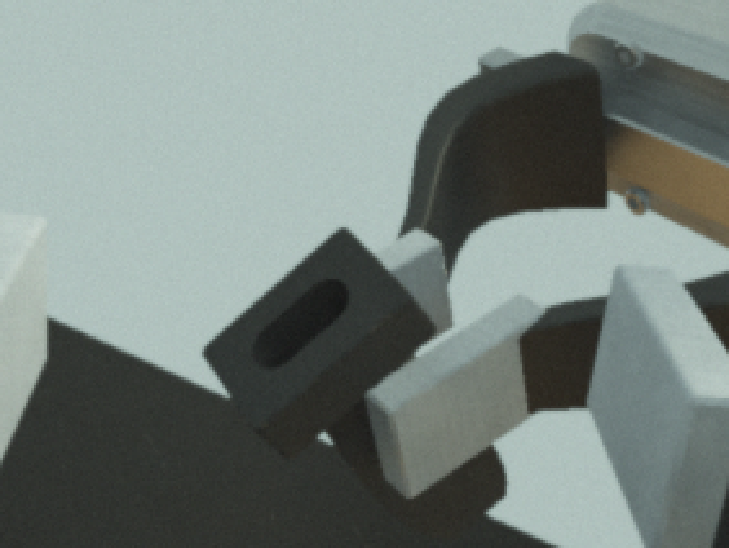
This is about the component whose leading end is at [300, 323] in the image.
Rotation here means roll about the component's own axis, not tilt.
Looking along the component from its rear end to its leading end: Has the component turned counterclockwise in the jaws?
yes

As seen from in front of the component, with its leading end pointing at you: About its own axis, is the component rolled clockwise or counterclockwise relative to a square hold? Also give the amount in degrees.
clockwise, 8°
